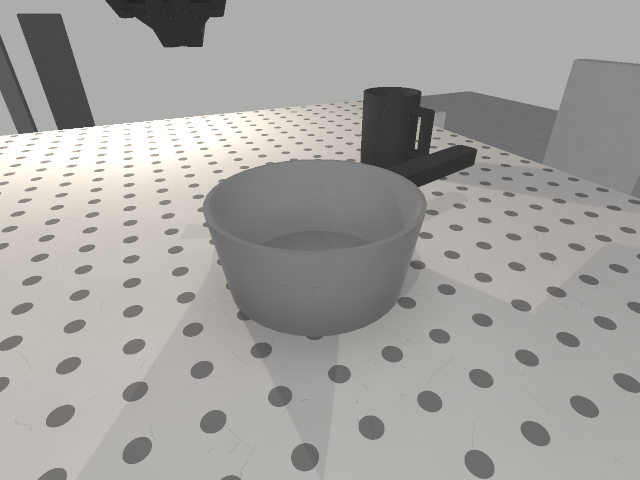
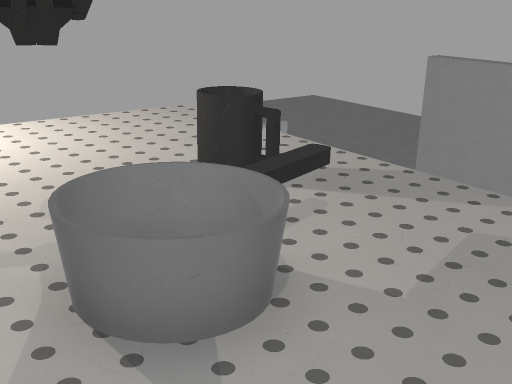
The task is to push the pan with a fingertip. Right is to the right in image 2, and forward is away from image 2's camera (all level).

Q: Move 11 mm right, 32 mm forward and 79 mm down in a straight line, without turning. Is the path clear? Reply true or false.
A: true
